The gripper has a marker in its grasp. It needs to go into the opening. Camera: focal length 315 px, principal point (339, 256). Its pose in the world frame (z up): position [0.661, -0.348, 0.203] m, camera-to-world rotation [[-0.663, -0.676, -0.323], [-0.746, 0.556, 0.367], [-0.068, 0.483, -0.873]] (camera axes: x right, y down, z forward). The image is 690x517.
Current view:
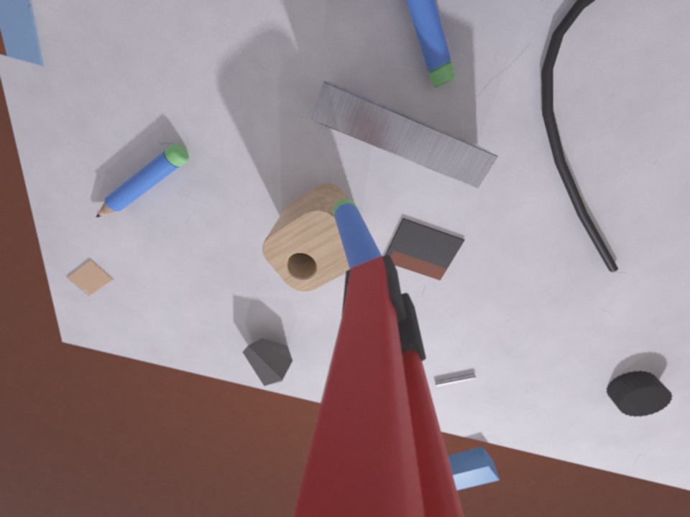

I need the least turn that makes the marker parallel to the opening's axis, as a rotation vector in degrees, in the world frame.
[-9, 6, 0]
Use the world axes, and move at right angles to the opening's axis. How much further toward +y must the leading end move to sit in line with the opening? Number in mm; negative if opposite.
43
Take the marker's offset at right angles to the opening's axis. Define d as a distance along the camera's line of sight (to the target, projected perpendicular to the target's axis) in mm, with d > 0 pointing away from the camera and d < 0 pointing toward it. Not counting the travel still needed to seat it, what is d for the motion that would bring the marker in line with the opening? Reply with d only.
42
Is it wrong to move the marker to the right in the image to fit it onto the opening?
Yes
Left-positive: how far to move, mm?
15 mm
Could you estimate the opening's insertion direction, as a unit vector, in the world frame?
[0.00, 0.00, -1.00]
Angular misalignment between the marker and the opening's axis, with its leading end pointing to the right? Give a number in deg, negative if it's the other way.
-10
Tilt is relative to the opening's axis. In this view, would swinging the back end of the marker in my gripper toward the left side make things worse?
No
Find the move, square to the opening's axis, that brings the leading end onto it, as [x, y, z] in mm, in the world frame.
[-10.7, 42.8, 0.0]
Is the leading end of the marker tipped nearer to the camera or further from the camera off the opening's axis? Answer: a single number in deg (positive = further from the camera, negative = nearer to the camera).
4
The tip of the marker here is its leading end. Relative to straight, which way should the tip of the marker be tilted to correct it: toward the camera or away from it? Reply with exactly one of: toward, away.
toward
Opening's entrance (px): (301, 266)
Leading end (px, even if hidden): (344, 209)
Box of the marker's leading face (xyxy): [334, 200, 354, 219]
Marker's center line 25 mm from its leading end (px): (352, 228)
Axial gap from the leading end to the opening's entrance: 4 mm
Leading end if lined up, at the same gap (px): (300, 269)
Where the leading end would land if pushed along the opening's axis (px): (345, 207)
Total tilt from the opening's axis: 11°
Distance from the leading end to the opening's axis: 44 mm
